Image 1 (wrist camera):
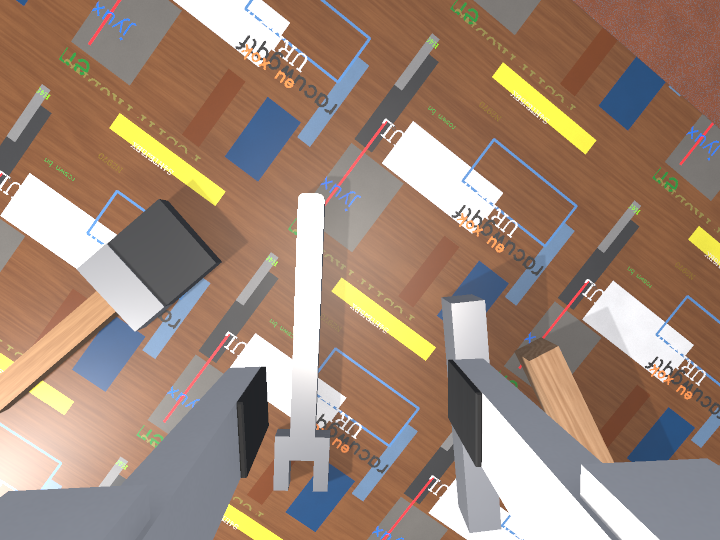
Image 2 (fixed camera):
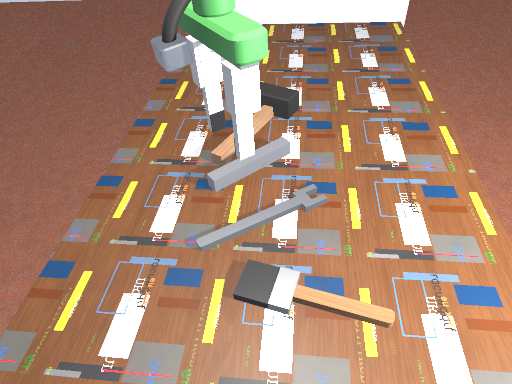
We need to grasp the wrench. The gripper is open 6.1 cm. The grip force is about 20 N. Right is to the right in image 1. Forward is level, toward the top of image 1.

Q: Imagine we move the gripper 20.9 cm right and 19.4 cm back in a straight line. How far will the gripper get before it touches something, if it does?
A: All the way
